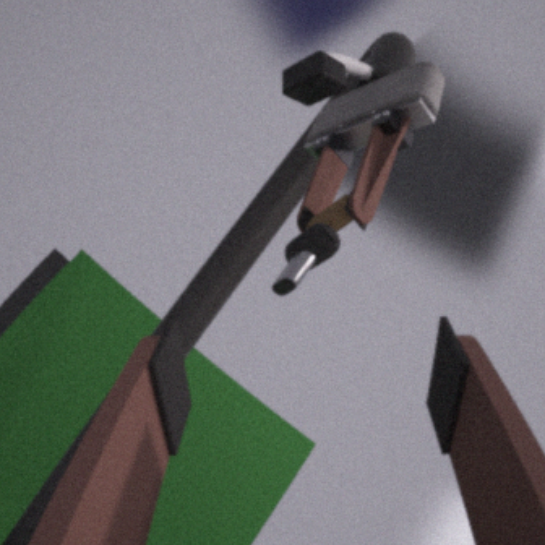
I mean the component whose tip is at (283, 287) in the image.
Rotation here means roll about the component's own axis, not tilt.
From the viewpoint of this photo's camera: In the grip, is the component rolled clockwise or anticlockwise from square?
Anticlockwise
